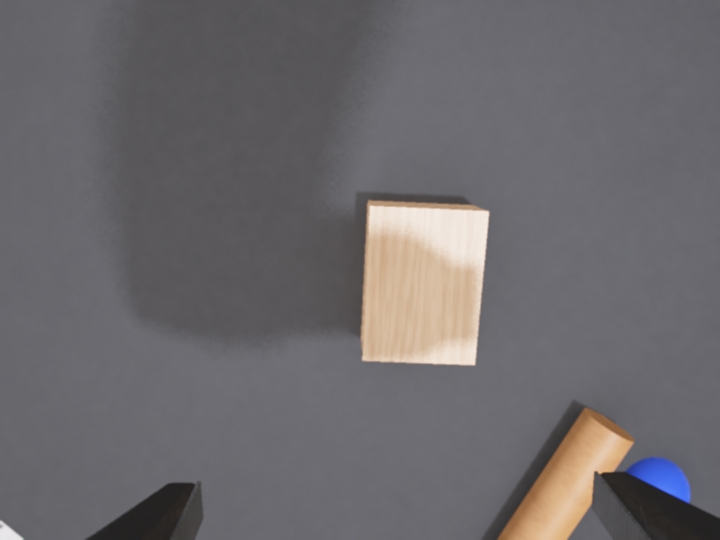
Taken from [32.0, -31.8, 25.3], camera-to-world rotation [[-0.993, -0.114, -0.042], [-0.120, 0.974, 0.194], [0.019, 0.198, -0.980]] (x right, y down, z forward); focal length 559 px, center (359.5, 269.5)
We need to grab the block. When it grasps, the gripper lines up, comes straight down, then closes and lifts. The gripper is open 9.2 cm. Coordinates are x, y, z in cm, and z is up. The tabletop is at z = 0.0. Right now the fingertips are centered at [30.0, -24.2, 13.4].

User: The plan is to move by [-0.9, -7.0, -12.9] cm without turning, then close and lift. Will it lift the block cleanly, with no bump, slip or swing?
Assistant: No
